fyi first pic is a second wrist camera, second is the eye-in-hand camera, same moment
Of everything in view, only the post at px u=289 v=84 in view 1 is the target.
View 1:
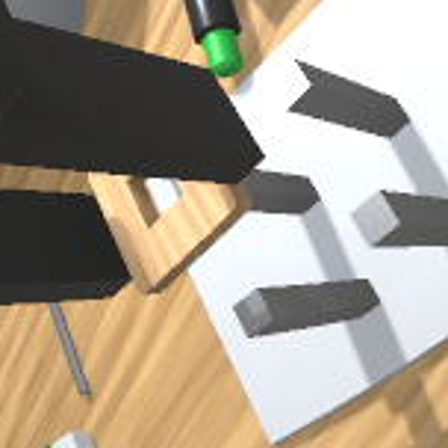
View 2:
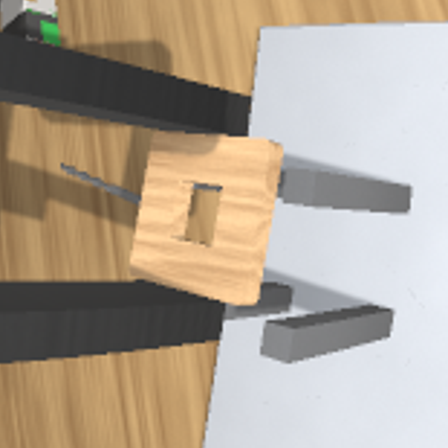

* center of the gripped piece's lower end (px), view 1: (171, 188)
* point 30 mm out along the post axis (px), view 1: (197, 55)
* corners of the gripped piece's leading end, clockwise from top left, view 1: (183, 78), (255, 205), (158, 296), (103, 174)
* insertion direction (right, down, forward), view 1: [0.72, 0.14, 0.68]
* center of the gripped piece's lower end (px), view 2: (209, 214)
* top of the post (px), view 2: (276, 342)
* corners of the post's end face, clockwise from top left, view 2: (264, 320), (293, 329), (288, 363), (259, 354)
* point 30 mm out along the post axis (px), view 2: (186, 358)
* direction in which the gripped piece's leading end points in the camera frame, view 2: [0.68, 0.19, 0.71]
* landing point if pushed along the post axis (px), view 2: (261, 217)
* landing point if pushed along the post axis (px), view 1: (226, 194)

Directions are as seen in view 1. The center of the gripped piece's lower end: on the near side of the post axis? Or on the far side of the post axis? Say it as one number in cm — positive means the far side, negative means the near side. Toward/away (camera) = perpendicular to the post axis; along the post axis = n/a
+1.11

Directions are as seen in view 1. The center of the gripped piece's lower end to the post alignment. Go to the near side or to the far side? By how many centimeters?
near side, 1.11 cm

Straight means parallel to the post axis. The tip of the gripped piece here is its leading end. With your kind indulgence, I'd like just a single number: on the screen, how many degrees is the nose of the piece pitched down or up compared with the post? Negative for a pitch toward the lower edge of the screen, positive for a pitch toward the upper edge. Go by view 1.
+3°

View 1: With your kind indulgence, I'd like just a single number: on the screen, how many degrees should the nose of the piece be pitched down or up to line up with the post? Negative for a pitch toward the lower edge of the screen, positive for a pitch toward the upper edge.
-3°

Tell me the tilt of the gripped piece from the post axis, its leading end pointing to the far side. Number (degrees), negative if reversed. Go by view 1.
-3

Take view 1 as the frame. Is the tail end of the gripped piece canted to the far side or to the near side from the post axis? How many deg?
far side, 3°
